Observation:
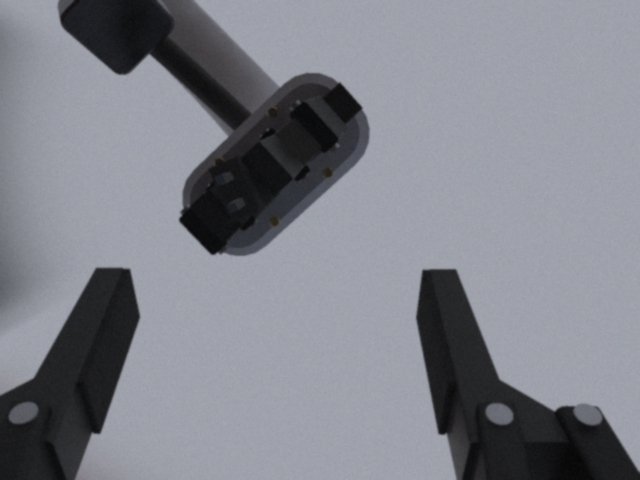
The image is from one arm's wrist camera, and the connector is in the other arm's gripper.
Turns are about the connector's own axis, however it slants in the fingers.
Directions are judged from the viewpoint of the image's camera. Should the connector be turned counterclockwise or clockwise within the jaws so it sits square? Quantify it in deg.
19 deg counterclockwise
